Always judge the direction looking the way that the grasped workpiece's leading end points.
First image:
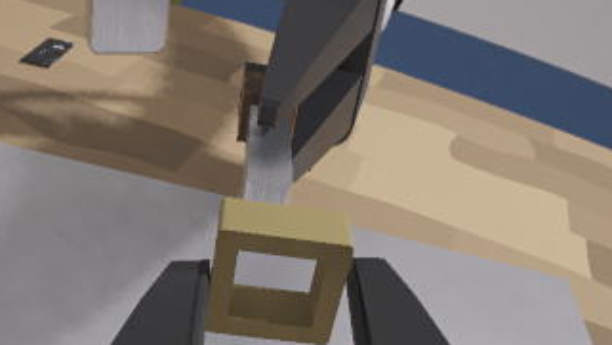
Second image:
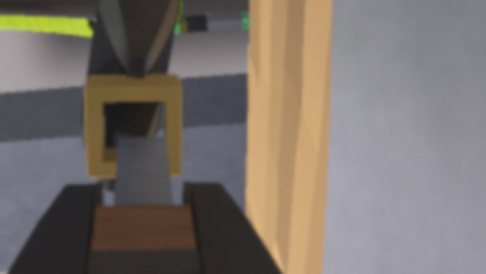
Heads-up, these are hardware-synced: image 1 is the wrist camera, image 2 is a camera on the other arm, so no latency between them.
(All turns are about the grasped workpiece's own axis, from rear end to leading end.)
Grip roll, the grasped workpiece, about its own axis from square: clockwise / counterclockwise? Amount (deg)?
clockwise, 10°
